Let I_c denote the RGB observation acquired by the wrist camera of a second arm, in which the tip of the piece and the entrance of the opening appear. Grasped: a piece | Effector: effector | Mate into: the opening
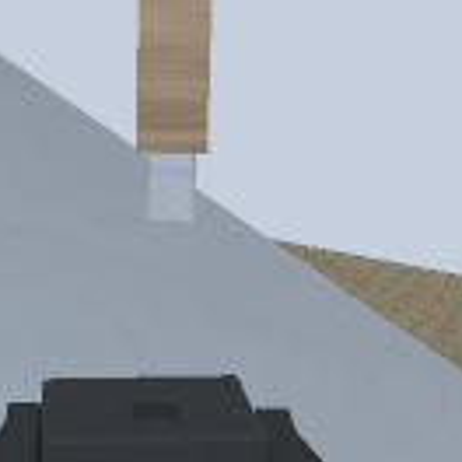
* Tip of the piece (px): (170, 216)
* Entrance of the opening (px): (154, 410)
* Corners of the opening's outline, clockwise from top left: (128, 403), (176, 402), (181, 418), (132, 419)
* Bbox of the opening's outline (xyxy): [128, 402, 181, 419]
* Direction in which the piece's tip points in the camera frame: [-0.01, 0.98, 0.18]
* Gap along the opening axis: 26.3 mm
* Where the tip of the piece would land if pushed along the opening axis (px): (166, 396)
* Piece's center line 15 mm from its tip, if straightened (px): (172, 108)

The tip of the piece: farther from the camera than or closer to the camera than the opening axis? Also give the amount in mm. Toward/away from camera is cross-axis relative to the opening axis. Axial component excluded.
4.8 mm farther

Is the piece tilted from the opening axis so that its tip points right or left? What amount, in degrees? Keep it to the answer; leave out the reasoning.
0°

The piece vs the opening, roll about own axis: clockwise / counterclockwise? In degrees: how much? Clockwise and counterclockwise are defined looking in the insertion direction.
Can't tell exactly from this view: somewhere between 27° clockwise and 8° counterclockwise. A closer look or another angle would help.
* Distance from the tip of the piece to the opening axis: 5.0 mm
